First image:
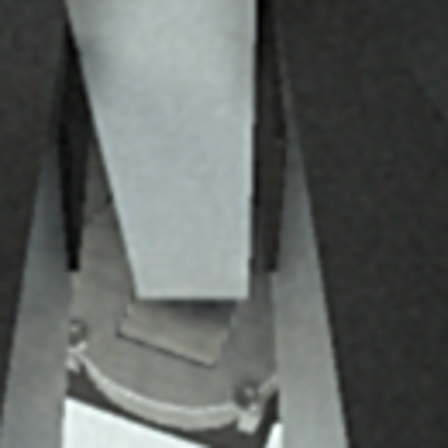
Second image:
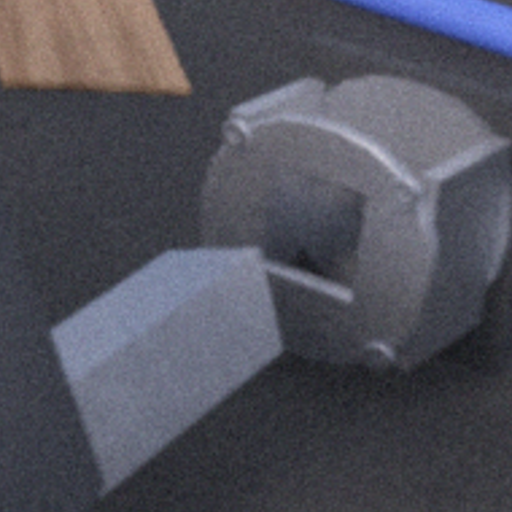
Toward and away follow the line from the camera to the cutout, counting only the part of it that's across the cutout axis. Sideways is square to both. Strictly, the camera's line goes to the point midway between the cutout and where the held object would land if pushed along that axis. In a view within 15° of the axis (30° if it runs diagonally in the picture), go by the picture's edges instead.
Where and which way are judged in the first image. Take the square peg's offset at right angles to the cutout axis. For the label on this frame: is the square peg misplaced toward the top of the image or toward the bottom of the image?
Top

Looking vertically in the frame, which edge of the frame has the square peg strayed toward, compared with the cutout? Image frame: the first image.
The top edge

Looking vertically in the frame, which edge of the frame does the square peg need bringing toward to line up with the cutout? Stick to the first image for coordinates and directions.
The bottom edge

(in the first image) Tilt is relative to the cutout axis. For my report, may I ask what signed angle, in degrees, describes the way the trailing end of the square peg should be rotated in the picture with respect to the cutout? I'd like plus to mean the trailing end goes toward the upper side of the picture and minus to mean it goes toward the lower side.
-5°

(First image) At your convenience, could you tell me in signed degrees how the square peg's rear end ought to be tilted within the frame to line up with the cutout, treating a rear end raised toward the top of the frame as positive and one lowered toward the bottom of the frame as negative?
-5°

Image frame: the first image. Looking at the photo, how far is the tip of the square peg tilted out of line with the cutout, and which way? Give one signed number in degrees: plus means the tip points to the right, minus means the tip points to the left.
2°

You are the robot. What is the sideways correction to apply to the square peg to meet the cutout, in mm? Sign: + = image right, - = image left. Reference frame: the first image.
-1.6 mm

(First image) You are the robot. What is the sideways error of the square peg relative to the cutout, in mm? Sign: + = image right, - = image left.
+1.6 mm

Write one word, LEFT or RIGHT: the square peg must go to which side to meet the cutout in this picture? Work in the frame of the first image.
LEFT

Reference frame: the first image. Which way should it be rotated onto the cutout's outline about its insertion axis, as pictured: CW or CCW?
CW
